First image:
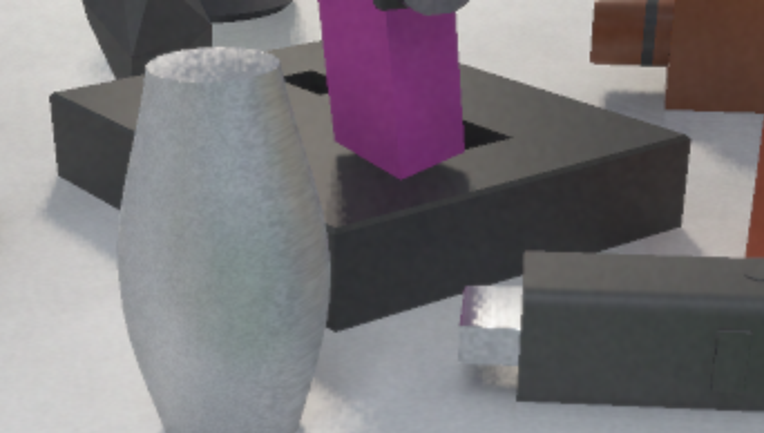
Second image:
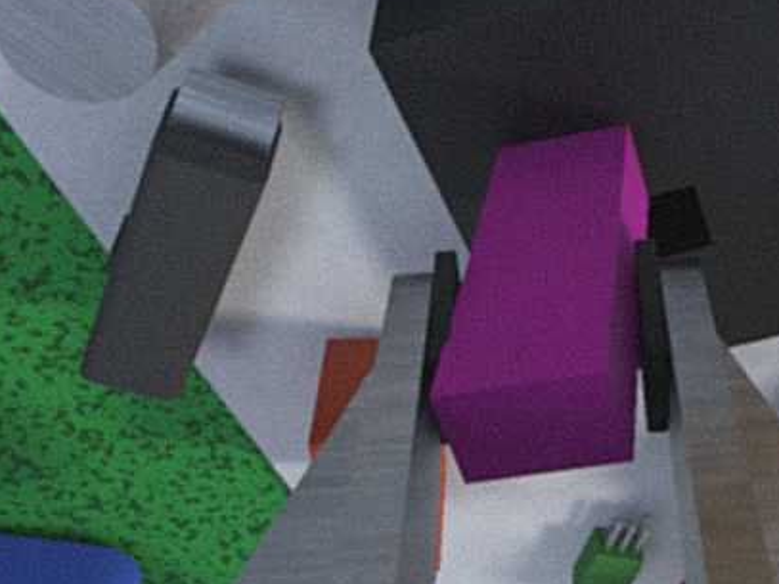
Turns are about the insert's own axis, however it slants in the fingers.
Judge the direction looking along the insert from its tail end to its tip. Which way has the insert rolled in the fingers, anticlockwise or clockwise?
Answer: Anticlockwise
